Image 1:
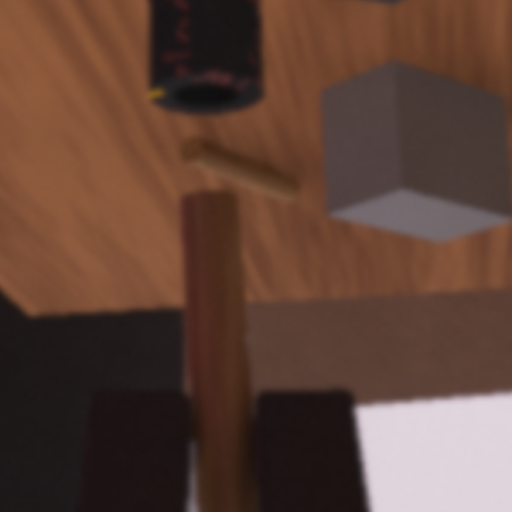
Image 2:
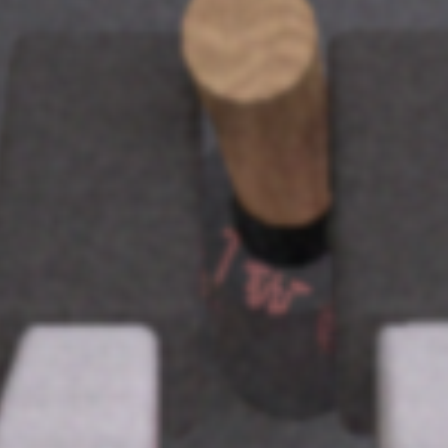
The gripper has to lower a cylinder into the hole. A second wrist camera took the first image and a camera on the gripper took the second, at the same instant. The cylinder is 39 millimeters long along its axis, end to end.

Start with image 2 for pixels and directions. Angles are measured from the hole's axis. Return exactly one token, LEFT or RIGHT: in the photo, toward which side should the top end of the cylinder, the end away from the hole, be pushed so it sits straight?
RIGHT
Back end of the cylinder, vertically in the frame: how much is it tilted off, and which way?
3.1°, down
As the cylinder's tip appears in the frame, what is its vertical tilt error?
Tip tilted up
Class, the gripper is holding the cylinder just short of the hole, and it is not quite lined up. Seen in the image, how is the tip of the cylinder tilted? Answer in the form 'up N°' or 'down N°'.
up 3.1°
